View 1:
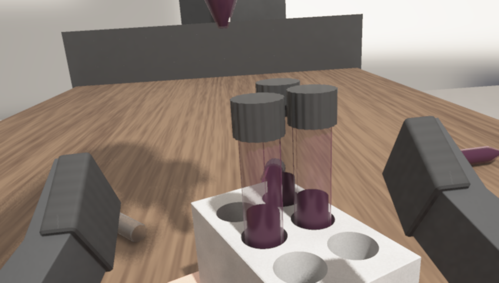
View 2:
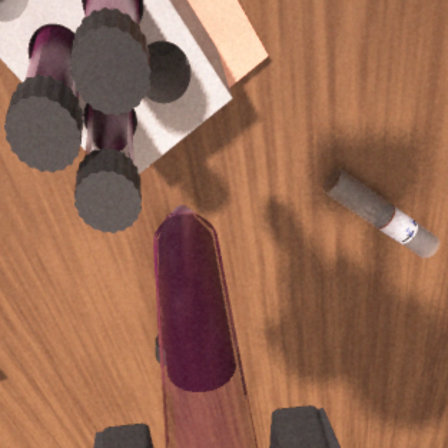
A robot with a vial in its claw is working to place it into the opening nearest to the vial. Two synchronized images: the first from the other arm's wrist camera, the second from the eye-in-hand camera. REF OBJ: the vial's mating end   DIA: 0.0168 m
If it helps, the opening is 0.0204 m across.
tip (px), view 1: (223, 28)
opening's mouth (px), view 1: (236, 211)
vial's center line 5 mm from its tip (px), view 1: (222, 16)
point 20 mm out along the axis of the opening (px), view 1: (234, 173)
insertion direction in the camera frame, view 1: [0.06, 0.95, 0.31]
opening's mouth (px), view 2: (163, 73)
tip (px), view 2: (181, 212)
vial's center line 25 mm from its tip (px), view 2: (188, 266)
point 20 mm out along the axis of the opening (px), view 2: (165, 95)
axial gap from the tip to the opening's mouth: 86.1 mm
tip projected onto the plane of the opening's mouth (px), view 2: (166, 86)
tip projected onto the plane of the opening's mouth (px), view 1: (236, 207)

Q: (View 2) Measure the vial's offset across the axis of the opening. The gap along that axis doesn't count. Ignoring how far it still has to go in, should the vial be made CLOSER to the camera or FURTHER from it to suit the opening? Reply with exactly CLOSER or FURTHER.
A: CLOSER

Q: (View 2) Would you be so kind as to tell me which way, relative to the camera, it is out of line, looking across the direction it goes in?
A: Away from the camera
